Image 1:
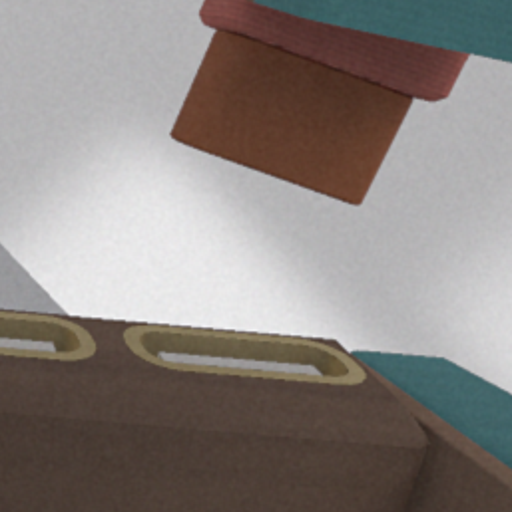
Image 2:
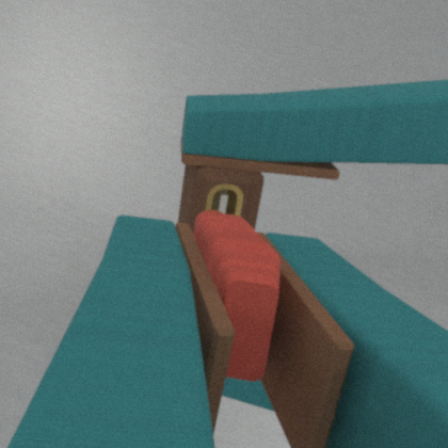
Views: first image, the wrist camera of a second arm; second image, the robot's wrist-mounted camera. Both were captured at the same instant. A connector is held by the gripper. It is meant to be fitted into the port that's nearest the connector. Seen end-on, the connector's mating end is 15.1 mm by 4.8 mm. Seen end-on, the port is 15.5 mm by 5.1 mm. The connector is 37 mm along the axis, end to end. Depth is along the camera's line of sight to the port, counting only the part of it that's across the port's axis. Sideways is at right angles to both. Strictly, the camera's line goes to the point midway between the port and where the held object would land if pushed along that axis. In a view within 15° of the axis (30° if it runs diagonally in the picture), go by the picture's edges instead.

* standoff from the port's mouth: 13.0 mm
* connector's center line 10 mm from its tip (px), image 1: (322, 45)
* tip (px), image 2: (207, 249)
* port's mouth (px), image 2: (221, 223)
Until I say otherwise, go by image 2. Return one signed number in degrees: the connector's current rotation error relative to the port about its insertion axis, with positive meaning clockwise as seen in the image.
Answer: 3
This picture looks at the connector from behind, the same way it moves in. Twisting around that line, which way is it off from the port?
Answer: Clockwise.
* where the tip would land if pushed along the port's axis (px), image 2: (197, 219)
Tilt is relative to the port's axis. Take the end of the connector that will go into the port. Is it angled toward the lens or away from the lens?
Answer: Away from the lens
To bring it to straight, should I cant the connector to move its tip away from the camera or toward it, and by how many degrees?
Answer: Tip toward the camera, 14°
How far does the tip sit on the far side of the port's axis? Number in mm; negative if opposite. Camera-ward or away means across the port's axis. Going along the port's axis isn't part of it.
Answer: -2.7
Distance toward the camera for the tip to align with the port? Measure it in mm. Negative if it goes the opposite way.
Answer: -2.7
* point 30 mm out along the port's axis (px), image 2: (258, 306)
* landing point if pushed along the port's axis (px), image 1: (223, 325)
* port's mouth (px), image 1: (242, 354)
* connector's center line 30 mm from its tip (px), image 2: (235, 308)
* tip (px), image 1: (263, 171)
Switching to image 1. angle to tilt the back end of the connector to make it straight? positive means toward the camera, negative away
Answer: +10°
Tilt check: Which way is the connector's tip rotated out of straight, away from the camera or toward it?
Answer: The tip is rotated 10° toward the camera.
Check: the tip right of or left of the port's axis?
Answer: left
